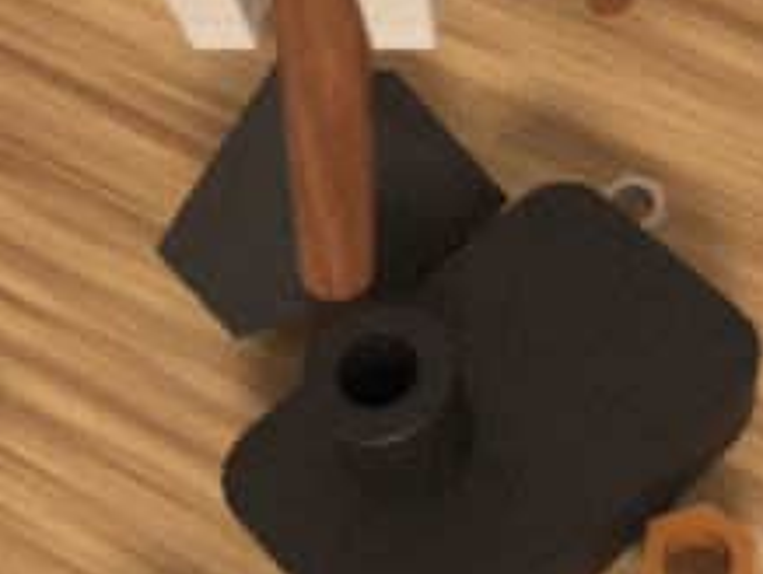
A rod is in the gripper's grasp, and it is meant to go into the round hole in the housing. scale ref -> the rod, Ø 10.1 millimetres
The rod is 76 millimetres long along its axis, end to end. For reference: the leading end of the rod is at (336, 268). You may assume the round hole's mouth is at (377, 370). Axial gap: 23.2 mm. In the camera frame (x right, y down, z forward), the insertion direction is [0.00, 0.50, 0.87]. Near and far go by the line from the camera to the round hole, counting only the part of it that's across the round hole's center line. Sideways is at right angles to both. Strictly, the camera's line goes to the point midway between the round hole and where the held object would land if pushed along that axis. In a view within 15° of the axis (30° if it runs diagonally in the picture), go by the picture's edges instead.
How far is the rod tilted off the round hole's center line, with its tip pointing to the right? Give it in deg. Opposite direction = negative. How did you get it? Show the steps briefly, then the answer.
Tip at (336, 268)
50 mm back along its center line: (324, 51)
If it were straight, that would be at (241, 50)
The difference has a component of 75.2 px to the right
At about 9.31 px/mm, that's 75.2 / 9.31 = 8.1 mm
Its rear end leans asin(8.1 / 50) = 9° that way, so its tip points to the left
Final answer: -9
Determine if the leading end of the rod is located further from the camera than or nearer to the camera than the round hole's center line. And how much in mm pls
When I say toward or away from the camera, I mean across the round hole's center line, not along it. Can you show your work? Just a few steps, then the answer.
Tip at (336, 268), round hole at (377, 370)
Gap along the axis ≈ 23.2 mm
Pushed straight in, it lands at (367, 339)
Its miss has a component of 32.3 px further from the camera
Scale that way ≈ 5.75 px/mm
Offset = 32.3 / 5.75 = 5.6 mm
Final answer: Further, 5.6 mm
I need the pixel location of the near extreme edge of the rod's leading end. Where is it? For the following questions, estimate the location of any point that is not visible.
(349, 297)
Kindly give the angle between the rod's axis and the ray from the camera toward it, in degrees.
29°
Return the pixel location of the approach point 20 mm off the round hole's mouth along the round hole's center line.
(351, 312)
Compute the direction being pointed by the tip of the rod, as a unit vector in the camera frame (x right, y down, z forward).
[-0.18, 0.50, 0.85]
